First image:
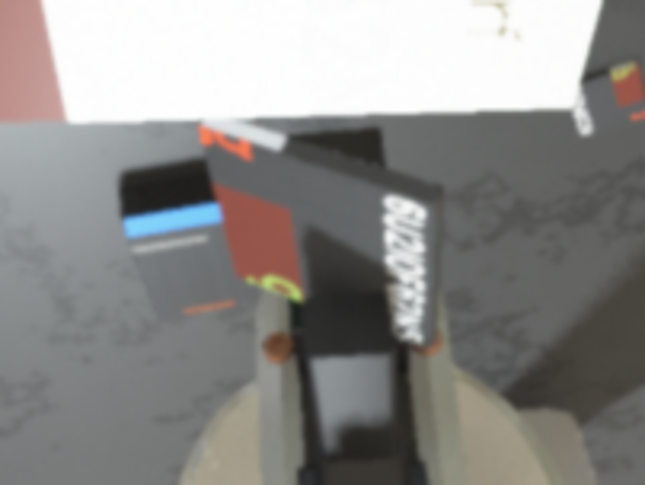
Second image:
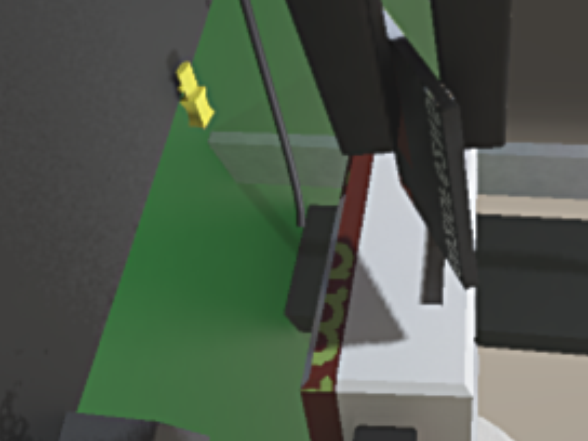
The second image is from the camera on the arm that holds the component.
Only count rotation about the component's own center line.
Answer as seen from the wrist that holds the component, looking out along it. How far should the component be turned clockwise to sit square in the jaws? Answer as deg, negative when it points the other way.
26
